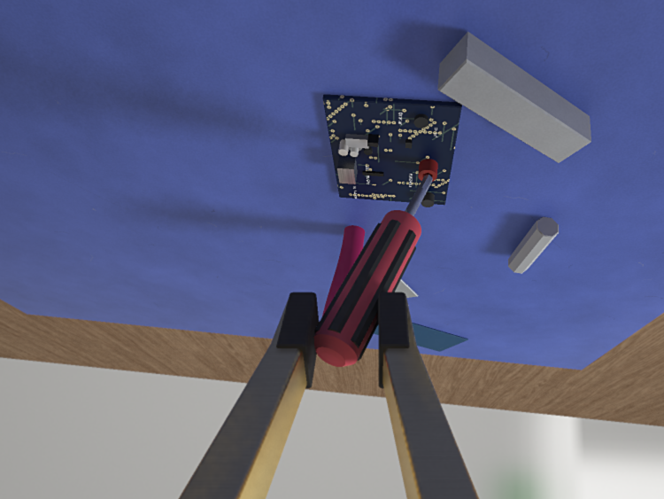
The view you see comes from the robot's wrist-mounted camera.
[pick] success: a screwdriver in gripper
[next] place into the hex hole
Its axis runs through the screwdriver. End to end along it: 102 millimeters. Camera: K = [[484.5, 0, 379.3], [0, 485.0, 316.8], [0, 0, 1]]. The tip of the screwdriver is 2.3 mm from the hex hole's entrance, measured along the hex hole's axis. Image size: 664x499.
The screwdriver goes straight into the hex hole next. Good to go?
Not yet. Swing the screwdriver's tail end 16° right and 15° farther from the camera, pivoting on its tip. Shift the screwdriver 1 mm left and 2 mm farther from the camera. Then slide it straight in.
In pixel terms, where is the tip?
(428, 178)
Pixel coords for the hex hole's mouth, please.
(427, 176)
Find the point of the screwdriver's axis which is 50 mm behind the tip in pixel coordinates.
(387, 253)
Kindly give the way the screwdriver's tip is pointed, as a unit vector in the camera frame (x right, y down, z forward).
[0.38, -0.75, 0.55]
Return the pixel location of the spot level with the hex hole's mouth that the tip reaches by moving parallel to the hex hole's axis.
(428, 174)
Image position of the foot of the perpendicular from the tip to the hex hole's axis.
(427, 180)
